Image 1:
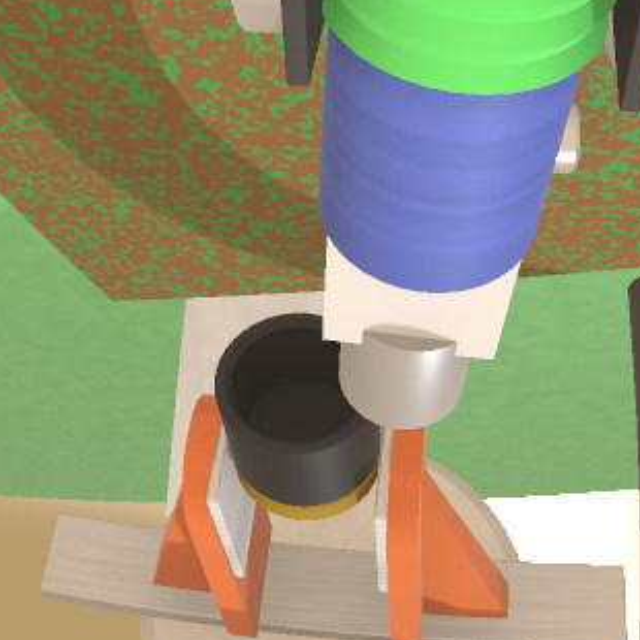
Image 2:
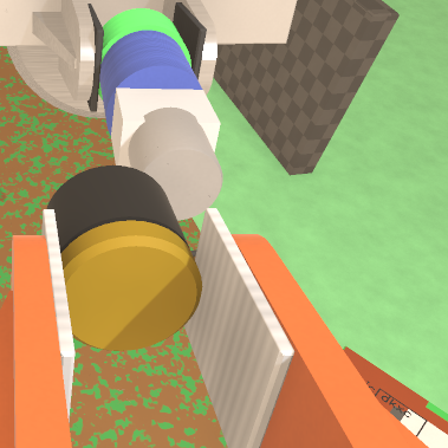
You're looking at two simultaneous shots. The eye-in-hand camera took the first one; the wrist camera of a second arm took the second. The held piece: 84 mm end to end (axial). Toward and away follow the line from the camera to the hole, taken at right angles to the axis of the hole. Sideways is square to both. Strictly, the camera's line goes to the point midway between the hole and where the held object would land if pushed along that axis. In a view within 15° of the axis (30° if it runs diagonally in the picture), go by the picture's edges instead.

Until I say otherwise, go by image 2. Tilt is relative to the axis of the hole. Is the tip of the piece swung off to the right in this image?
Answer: No.

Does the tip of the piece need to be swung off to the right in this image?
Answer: Yes.

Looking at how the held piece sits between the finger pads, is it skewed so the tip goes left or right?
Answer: left

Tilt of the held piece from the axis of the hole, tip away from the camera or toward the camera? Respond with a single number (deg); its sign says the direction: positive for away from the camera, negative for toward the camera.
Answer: -2

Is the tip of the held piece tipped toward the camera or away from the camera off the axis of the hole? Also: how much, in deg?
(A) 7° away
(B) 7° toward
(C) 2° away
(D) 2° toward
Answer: D
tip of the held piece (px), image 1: (401, 377)
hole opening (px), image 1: (296, 379)
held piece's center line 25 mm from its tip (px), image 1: (418, 265)
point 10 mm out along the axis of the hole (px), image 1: (290, 340)
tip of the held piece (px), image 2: (179, 186)
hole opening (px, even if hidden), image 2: (106, 220)
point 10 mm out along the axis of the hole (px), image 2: (99, 193)
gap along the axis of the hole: 7.7 mm
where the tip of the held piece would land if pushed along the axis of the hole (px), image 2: (189, 206)
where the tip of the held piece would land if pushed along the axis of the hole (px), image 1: (401, 406)

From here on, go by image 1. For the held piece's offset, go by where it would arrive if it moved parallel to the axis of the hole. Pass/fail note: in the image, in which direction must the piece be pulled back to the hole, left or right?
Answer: Left

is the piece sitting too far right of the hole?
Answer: yes
